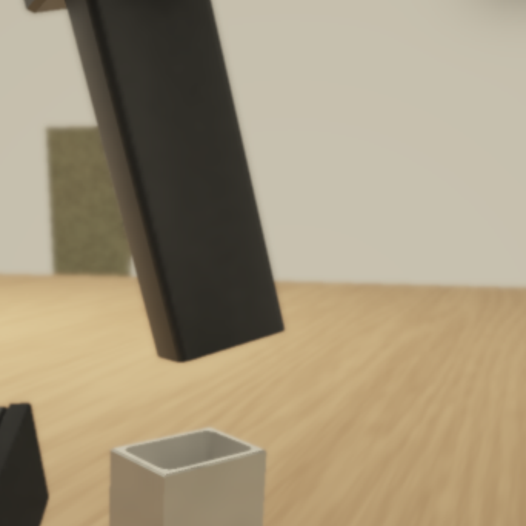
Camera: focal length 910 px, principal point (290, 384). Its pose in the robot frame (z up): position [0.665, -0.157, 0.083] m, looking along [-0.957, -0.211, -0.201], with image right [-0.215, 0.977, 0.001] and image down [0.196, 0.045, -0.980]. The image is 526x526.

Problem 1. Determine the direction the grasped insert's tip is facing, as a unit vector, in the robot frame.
[-0.09, 0.20, -0.98]

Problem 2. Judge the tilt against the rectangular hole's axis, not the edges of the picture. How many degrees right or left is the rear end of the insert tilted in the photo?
15° left.

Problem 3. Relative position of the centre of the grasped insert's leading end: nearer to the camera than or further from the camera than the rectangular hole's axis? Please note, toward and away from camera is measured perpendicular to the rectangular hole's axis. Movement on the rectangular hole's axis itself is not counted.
Nearer

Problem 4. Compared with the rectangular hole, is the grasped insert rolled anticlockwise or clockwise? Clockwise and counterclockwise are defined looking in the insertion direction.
Clockwise

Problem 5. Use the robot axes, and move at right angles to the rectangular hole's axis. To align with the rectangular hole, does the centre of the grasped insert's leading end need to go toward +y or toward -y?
-y

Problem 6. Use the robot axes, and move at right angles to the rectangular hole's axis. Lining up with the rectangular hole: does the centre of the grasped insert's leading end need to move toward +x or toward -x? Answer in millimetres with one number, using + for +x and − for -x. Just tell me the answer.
-5.6

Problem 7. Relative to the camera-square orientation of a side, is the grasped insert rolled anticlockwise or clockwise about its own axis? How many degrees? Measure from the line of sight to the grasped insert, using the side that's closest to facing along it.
Anticlockwise, 21°

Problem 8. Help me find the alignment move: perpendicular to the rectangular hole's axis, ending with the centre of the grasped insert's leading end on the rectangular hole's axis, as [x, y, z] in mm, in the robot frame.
[-5.6, -7.4, 0.7]

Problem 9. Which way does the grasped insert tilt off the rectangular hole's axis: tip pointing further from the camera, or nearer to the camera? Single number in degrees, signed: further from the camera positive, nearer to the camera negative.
-2
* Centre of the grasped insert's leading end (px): (221, 343)
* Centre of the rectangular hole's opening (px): (189, 448)
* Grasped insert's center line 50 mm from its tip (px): (153, 64)
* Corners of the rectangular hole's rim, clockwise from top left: (120, 448), (209, 429), (256, 449), (166, 471)
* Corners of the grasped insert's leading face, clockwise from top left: (154, 356), (255, 325), (289, 330), (181, 364)
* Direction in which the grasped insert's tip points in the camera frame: [0.21, 0.95, 0.24]
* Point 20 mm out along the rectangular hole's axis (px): (192, 350)
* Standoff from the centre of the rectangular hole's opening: 23.4 mm
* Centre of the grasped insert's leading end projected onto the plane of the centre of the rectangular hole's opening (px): (216, 462)
